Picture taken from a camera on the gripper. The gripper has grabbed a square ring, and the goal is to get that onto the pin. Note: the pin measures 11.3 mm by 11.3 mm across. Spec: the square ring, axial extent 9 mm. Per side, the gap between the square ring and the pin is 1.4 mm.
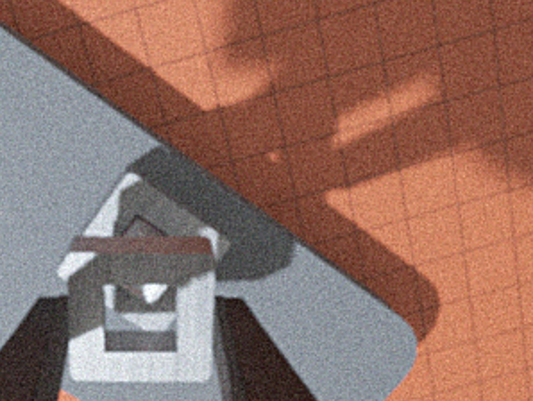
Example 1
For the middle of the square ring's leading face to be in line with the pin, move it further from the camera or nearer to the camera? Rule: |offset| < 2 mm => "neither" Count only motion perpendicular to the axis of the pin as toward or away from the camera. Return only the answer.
nearer
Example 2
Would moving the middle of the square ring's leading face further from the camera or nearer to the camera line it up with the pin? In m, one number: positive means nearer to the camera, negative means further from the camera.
0.0040
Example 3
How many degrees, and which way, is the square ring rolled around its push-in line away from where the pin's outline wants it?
36° counterclockwise.
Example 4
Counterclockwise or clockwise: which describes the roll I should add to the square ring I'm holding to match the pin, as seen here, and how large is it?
Clockwise, 36°.
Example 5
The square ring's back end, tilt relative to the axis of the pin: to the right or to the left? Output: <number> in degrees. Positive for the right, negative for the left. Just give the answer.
-3
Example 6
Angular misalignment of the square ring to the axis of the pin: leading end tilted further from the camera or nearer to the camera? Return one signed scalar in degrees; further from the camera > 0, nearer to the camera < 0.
-4
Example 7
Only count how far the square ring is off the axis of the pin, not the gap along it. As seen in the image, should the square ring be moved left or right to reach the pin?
Right
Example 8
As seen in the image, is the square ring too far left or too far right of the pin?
Too far left
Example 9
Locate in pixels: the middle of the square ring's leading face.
[140, 298]
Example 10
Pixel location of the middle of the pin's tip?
[146, 272]
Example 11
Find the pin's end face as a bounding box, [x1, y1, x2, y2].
[119, 246, 173, 297]
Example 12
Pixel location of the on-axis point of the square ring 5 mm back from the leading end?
[140, 310]
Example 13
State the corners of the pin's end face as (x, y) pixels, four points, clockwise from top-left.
[141, 246], [173, 268], [150, 297], [119, 277]
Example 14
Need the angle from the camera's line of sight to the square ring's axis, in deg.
27
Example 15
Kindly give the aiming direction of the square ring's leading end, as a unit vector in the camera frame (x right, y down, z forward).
[-0.02, -0.42, 0.91]
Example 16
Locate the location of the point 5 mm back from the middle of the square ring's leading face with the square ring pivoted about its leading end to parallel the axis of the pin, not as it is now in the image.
[141, 308]
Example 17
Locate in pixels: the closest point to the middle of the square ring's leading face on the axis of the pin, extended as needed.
[147, 278]
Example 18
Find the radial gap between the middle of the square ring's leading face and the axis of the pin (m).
0.0043
